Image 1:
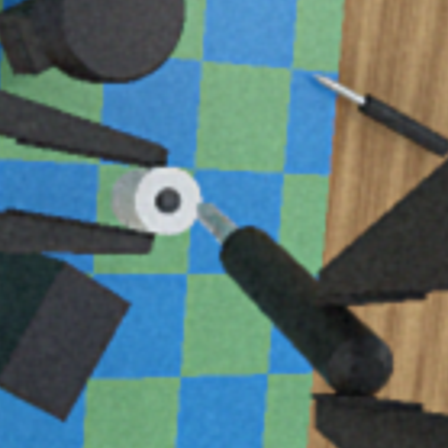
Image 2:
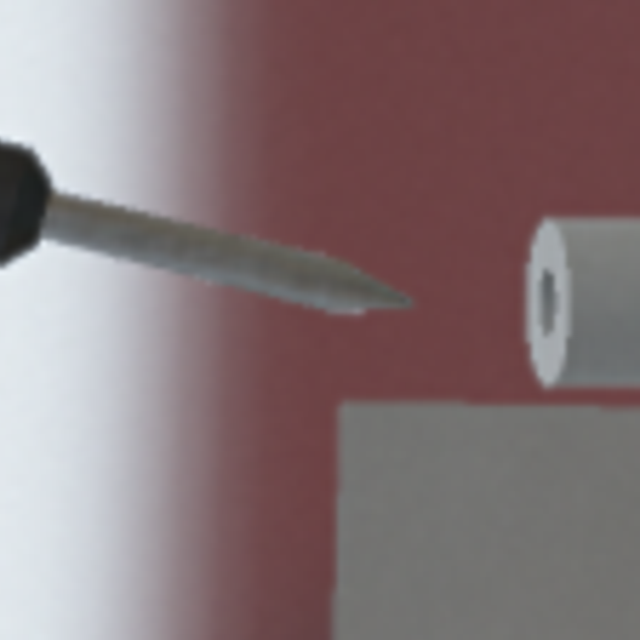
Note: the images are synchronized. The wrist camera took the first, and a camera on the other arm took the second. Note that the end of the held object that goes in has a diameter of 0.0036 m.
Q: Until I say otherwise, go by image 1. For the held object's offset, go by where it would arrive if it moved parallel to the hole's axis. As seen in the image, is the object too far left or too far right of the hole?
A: Too far right
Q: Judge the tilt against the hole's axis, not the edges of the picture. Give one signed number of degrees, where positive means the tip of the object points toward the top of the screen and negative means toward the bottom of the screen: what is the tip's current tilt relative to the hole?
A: 15
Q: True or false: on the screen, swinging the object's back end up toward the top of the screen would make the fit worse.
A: False
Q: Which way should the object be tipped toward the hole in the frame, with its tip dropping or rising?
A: dropping
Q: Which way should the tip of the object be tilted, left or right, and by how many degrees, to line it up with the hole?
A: Right, 4 degrees
